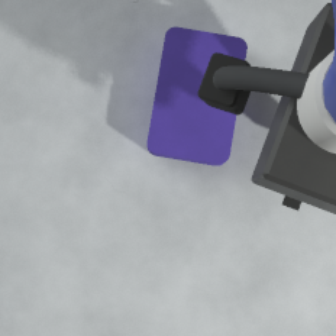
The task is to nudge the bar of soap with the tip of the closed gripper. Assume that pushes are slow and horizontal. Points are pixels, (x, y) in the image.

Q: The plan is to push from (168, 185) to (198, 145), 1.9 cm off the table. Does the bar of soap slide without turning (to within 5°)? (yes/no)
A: no
